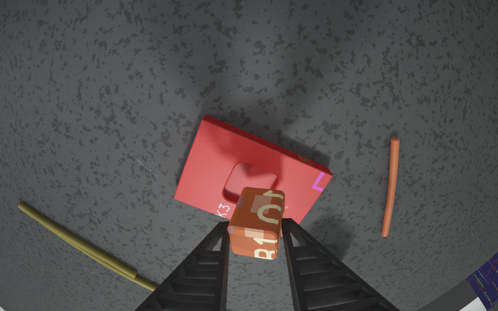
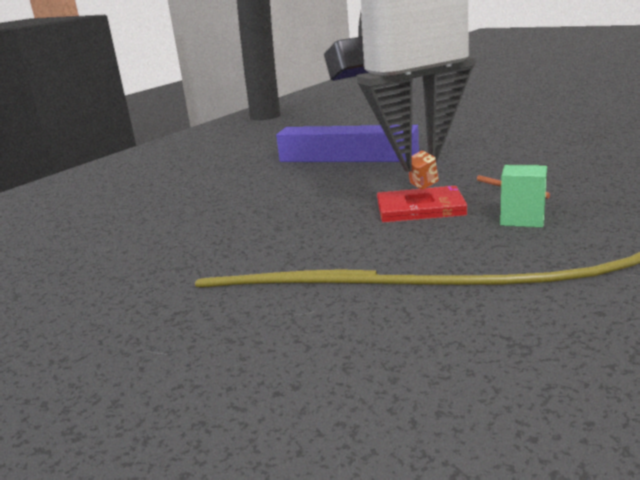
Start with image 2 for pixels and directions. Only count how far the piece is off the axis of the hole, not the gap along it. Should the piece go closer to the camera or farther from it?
Closer

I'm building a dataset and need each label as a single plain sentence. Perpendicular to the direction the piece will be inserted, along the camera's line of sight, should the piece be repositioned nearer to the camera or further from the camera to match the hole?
It should be repositioned nearer to the camera.

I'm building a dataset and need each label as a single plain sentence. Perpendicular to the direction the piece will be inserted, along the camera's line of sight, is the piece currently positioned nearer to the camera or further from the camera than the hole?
It is positioned further from the camera.

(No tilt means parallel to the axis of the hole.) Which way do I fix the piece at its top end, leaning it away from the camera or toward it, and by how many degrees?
Away from the camera, 15°

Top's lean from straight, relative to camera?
15° toward the camera.

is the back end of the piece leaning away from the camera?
no

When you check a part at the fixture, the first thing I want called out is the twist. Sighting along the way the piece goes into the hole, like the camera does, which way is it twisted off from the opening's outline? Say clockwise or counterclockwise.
counterclockwise

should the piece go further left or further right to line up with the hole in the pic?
further left

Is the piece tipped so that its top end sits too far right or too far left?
left
